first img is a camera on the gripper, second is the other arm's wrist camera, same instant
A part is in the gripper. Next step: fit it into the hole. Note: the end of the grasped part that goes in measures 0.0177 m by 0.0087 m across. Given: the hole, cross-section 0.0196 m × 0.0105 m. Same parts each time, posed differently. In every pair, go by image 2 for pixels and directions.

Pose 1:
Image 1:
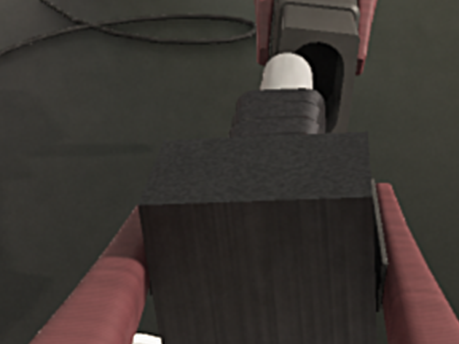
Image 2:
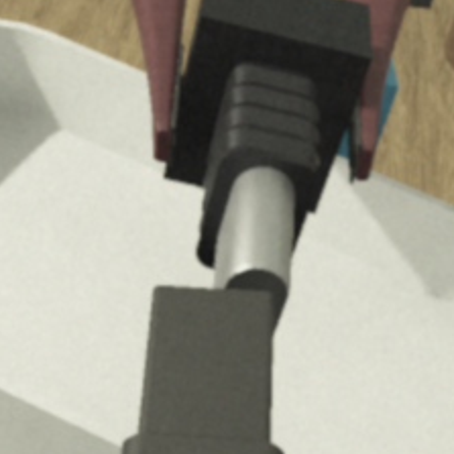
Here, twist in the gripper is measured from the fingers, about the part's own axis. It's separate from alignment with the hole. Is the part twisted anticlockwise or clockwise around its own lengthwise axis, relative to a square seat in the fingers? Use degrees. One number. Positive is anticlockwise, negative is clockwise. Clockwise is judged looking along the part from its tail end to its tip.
8

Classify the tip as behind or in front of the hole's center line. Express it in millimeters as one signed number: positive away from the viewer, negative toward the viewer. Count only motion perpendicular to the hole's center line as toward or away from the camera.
0
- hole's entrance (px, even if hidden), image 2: [209, 352]

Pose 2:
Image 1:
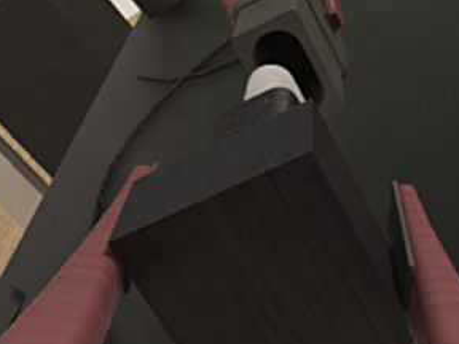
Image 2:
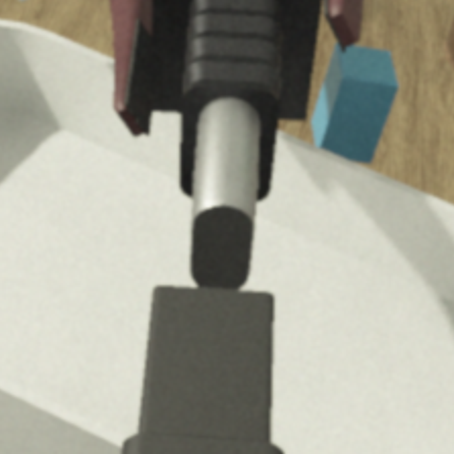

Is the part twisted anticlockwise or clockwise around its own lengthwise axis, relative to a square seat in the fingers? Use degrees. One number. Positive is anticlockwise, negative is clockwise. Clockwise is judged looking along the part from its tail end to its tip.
31

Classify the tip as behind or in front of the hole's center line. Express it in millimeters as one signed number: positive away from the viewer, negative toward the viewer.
0
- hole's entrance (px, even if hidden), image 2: [209, 352]

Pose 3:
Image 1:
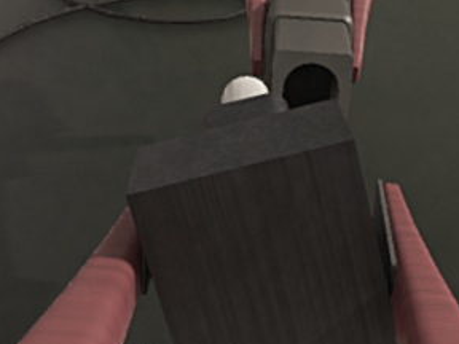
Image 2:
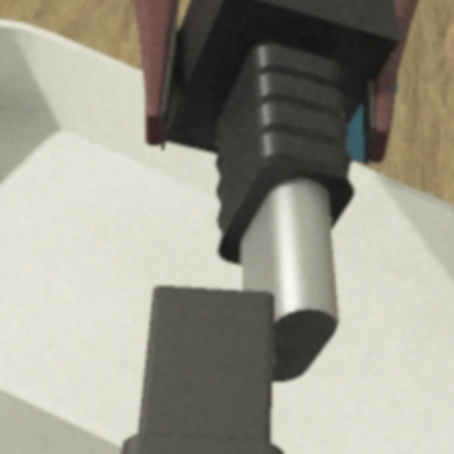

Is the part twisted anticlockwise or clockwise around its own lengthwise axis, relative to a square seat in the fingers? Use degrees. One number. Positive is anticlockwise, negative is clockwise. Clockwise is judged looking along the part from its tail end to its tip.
17

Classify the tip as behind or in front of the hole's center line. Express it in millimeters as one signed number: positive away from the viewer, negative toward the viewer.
2
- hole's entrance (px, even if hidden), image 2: [209, 352]

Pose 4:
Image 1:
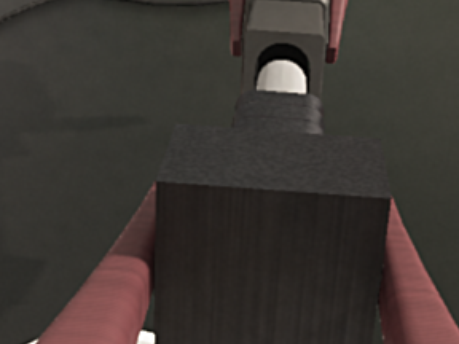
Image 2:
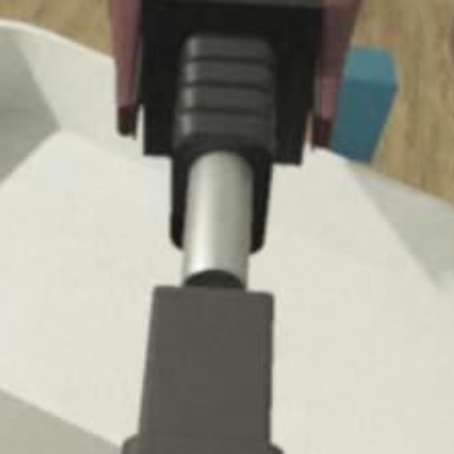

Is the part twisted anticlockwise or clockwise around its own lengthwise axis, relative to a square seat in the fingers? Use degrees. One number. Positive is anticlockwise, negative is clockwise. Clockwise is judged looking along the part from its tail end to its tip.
0

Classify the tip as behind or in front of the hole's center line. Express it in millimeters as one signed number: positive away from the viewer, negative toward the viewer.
0
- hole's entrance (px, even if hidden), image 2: [209, 352]
